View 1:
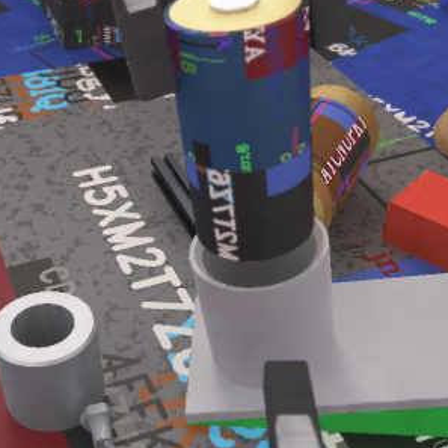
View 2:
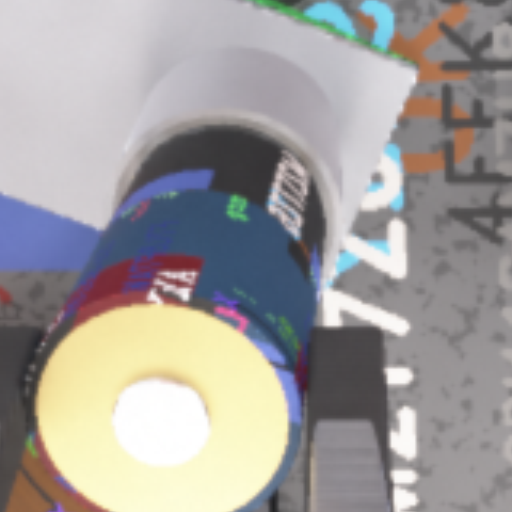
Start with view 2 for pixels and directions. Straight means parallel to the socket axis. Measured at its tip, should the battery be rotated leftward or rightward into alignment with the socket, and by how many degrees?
Leftward, 2.6°

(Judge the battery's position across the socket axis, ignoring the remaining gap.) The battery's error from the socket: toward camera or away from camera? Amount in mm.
Toward camera, 3.4 mm.
